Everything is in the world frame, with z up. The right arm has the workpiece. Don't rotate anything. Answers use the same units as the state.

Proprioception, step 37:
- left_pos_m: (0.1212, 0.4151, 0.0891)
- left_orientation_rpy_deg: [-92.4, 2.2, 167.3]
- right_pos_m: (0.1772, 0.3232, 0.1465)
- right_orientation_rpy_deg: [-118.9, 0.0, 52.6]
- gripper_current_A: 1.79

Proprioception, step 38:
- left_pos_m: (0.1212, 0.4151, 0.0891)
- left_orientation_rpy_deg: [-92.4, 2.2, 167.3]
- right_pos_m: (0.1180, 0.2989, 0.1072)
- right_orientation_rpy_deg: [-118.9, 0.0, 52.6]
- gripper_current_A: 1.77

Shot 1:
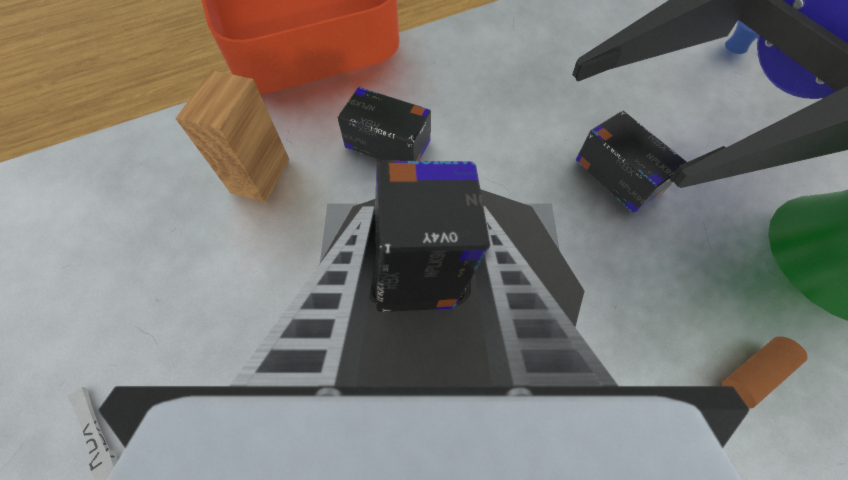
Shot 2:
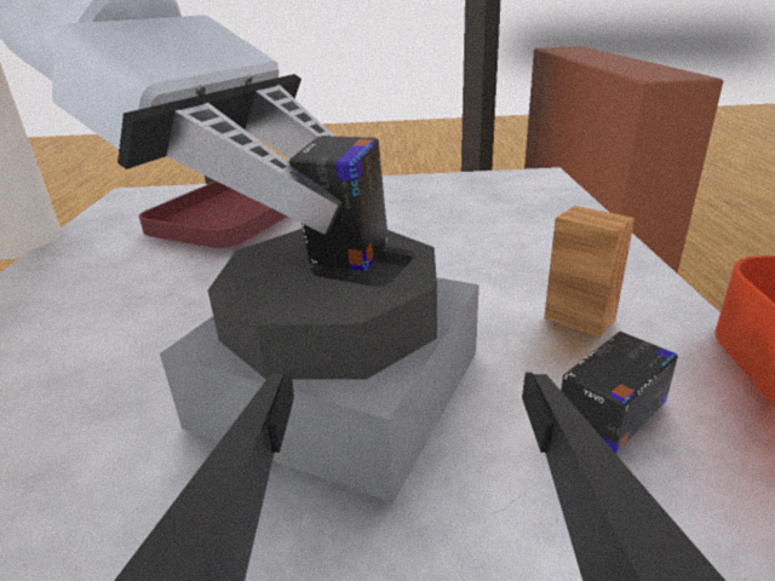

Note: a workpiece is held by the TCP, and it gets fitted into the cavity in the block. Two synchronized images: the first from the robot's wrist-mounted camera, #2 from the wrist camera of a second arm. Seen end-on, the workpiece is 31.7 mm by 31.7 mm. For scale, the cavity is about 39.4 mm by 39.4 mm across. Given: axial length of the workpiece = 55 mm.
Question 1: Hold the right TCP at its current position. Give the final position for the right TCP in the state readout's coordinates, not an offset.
(0.1180, 0.2989, 0.1072)
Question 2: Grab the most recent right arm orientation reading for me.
[-118.9, 0.0, 52.6]
